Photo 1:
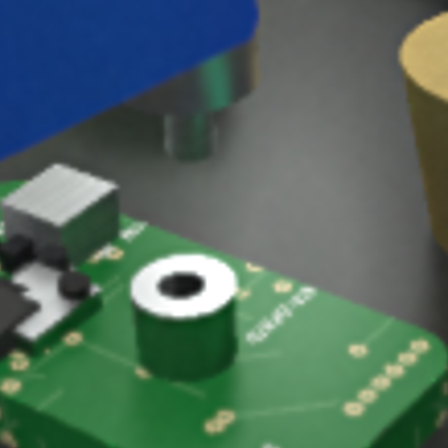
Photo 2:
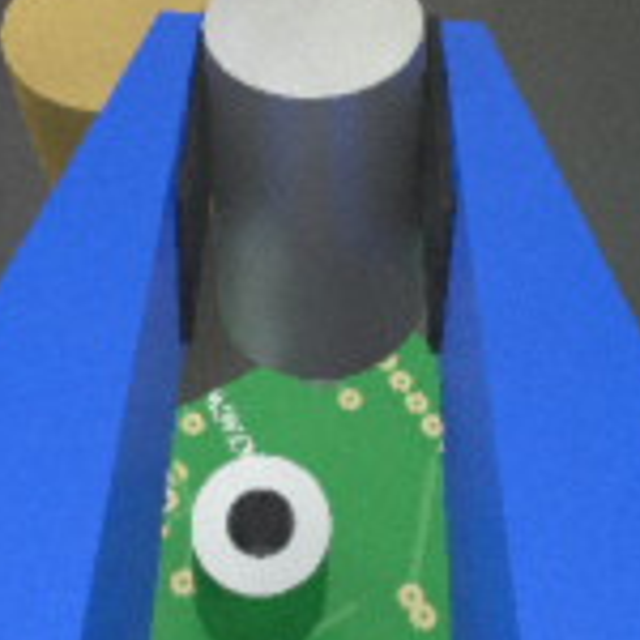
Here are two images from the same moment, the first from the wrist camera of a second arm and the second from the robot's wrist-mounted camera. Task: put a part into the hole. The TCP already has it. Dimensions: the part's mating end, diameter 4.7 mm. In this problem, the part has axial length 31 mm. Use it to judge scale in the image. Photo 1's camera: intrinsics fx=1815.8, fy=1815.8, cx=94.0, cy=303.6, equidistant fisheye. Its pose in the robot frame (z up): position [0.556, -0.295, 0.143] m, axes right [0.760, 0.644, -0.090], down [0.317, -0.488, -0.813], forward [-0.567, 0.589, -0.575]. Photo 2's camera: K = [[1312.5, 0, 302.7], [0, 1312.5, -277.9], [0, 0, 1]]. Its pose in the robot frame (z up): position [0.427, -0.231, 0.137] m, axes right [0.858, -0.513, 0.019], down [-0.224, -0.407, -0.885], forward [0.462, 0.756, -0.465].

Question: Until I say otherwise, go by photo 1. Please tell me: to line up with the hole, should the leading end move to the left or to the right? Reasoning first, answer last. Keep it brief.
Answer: Leading end at (192, 151), hole at (182, 285)
Gap along the axis ≈ 18.1 mm
Pushed straight in, it lands at (203, 305)
Its miss has a component of 18.9 px to the right
Scale that way ≈ 9.83 px/mm
Offset = 18.9 / 9.83 = 1.9 mm
So: Left
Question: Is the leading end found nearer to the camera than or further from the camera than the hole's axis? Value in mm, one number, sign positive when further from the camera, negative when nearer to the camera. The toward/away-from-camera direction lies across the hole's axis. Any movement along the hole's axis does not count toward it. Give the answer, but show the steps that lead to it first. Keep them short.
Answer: Photo 1: leading end at (192, 151), hole at (182, 285)
Photo 2: leading end at (322, 359), hole at (260, 522)
Let g be the gap along the axis, d the offset away from photo 1's camera, and s the offset to the right in photo 1
s ≈ 1.9 mm
In photo 1 it looks 12.7 mm out along the axis: 0.82 g + 0.57 d = 12.7
In photo 2 it looks 4.3 mm across the axis (right is positive): -0.94 d + 0.35 s = 4.3
Solving: g = 18.2 mm, d = -3.9 mm
So: -3.9
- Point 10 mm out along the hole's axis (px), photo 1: (176, 202)
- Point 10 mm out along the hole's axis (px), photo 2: (261, 439)
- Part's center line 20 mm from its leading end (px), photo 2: (316, 151)
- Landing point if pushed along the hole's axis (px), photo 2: (316, 515)
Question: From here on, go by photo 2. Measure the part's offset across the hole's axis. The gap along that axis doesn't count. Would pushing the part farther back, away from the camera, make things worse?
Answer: Yes
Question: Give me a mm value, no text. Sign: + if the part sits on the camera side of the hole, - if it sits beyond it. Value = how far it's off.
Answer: -0.6
